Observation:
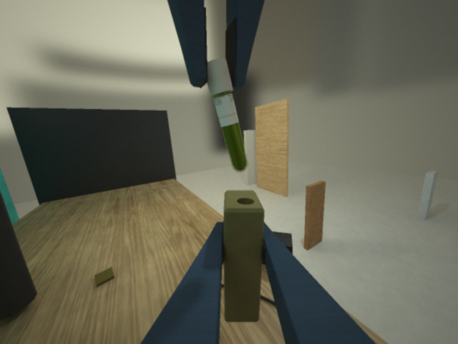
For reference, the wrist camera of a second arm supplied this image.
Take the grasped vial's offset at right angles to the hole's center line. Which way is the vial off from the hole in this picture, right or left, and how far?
Left, 2.4 mm
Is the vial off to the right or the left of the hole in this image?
The left
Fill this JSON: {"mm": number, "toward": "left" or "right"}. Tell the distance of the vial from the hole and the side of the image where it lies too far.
{"mm": 2.4, "toward": "left"}
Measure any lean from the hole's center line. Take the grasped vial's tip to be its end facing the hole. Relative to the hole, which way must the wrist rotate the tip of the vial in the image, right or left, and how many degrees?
Left, 14.1 degrees
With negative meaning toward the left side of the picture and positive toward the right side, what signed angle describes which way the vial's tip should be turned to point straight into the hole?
-14.1°
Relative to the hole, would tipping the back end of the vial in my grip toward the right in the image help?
Yes
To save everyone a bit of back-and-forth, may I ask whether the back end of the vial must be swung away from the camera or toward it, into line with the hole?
Away
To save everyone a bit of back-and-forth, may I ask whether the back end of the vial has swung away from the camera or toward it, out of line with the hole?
Toward
